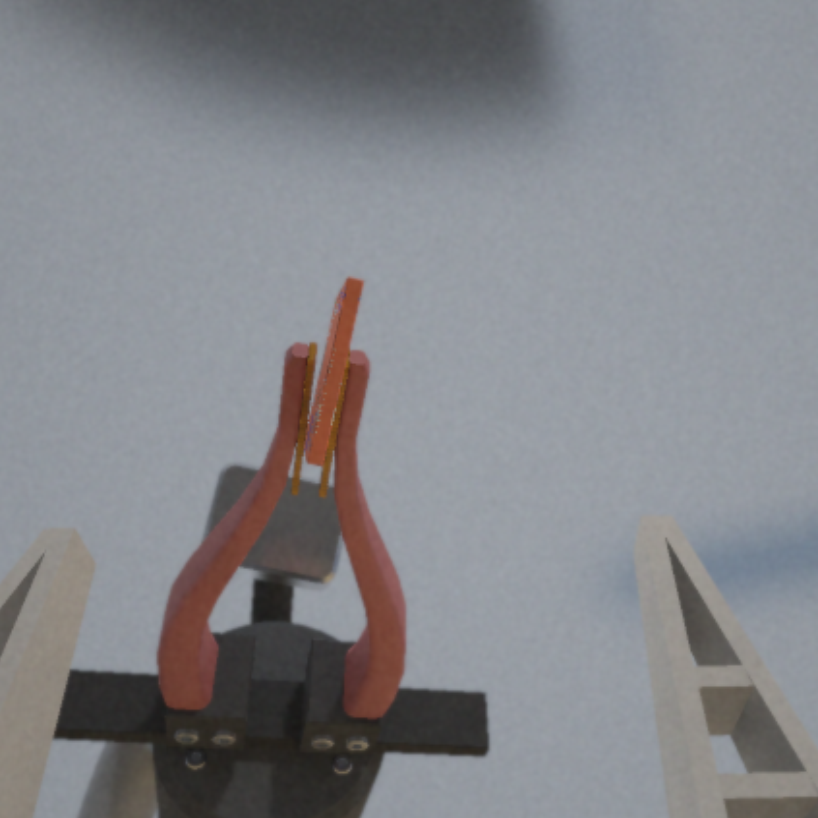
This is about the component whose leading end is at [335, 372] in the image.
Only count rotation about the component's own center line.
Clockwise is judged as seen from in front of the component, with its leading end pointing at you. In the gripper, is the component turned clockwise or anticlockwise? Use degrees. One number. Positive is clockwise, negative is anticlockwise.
6.1
